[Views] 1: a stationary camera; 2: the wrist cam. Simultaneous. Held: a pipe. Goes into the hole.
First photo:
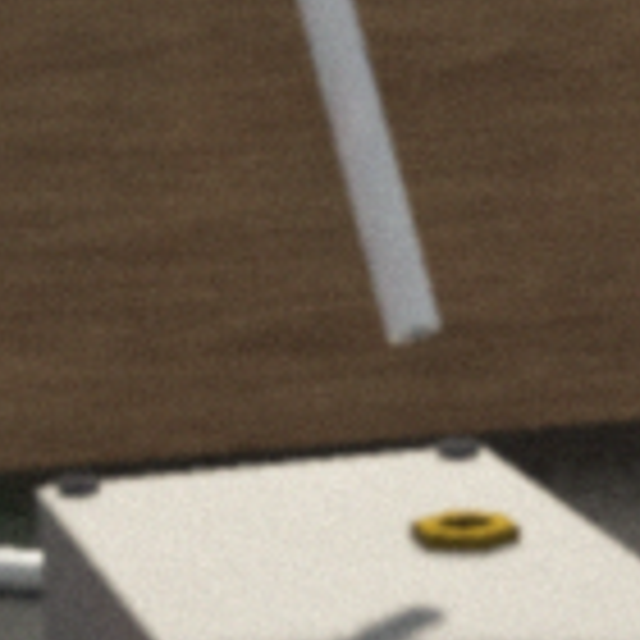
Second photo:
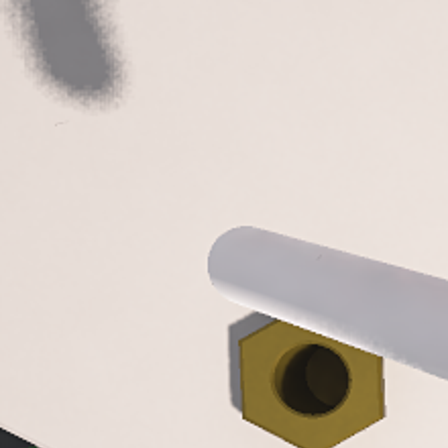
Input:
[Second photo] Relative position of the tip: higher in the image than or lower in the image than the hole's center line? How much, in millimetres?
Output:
10.6 mm higher
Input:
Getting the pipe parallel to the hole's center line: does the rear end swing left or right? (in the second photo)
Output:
Left
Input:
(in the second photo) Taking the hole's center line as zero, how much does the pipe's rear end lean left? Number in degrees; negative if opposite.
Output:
-26
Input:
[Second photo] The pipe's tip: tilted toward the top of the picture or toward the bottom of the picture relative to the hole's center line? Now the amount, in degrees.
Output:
8° up
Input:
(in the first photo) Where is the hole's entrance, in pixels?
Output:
[465, 522]
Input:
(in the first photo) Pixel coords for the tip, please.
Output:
[414, 333]
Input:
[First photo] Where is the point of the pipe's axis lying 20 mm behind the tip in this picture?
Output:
[377, 194]
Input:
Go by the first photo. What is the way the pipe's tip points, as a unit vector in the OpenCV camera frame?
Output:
[0.25, 0.96, -0.13]
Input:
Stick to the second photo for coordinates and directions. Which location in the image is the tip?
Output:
[247, 265]
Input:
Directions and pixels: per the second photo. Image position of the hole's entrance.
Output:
[311, 379]
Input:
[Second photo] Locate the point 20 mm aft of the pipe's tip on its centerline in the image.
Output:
[330, 292]
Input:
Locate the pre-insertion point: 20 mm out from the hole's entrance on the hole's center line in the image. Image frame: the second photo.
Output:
[283, 383]
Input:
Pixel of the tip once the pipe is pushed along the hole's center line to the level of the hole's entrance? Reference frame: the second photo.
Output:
[293, 275]
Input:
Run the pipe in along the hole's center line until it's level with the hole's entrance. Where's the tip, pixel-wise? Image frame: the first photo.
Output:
[419, 539]
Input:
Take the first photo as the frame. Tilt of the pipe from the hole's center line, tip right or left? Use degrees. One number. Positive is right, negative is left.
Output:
13
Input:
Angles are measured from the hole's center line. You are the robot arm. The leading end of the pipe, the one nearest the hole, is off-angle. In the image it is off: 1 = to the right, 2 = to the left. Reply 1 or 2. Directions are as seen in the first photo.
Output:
1
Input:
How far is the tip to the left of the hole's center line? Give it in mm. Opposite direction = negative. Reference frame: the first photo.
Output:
6.4
